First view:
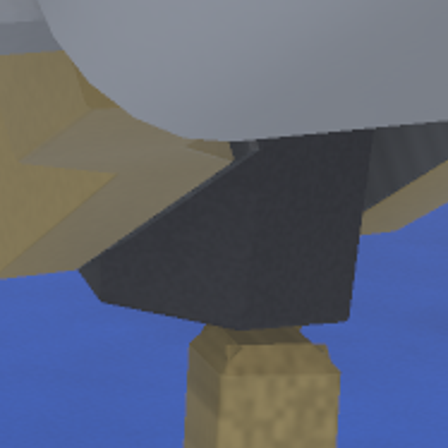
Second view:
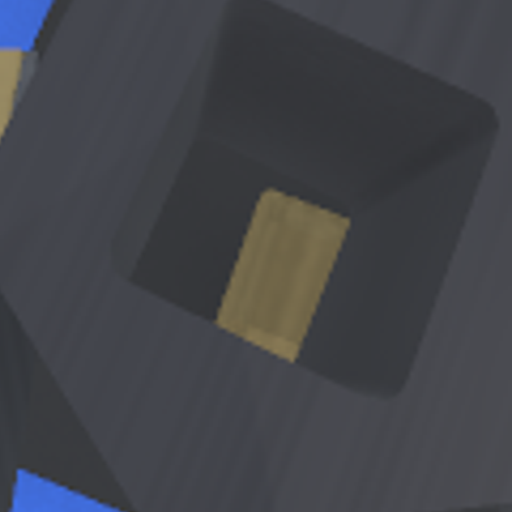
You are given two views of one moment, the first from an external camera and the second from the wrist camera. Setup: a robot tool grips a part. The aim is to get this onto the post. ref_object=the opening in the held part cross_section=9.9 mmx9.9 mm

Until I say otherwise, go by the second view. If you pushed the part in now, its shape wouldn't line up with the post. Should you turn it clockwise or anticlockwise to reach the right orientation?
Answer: Turn it anticlockwise.
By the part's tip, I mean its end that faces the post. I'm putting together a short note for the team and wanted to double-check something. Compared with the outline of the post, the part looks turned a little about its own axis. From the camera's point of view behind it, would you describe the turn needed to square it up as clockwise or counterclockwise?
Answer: Counterclockwise
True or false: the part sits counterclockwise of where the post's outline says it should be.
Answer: False.
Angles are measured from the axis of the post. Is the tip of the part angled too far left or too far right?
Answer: Too far left
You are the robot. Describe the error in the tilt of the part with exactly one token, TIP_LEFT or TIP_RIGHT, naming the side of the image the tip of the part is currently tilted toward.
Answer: TIP_LEFT
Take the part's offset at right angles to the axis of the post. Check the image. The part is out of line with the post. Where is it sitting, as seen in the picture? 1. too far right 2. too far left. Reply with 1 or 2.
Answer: 2
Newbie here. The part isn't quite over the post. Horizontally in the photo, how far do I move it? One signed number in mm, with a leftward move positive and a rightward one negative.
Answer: -4.2 mm
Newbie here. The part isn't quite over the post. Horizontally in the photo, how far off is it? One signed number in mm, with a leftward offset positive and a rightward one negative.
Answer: +4.2 mm
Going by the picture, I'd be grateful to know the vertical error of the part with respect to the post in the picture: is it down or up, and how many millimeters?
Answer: Up, 1.9 mm
